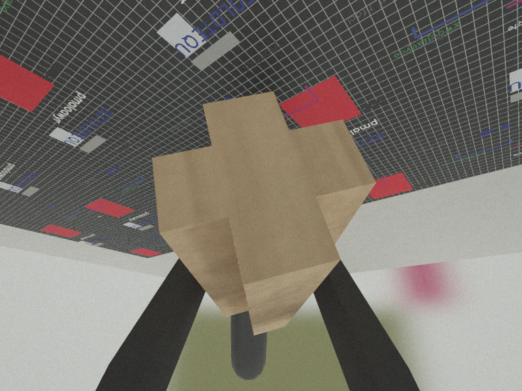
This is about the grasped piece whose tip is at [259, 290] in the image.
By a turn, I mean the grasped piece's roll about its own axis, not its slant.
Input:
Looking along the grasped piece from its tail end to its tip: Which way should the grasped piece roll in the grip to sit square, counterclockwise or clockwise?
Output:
Clockwise
